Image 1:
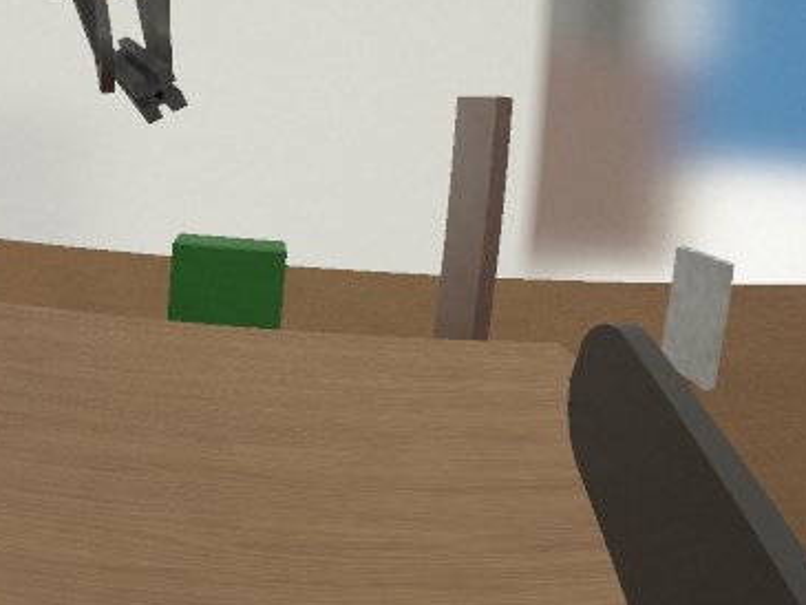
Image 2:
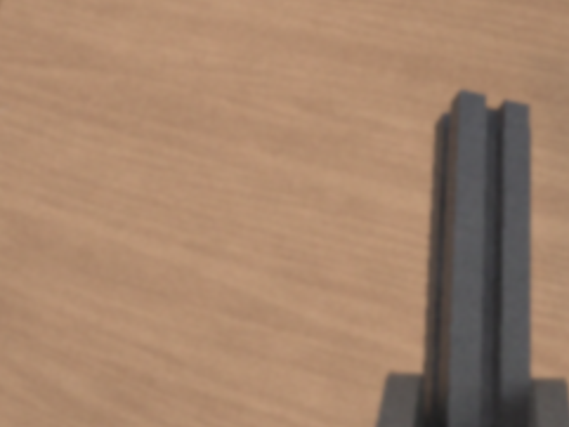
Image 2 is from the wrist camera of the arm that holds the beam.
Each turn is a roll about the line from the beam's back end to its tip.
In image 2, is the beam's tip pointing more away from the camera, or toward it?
away
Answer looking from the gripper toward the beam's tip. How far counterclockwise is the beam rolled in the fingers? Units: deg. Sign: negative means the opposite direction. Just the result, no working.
-21
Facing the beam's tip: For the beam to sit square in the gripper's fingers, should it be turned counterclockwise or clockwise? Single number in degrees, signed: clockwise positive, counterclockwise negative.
21
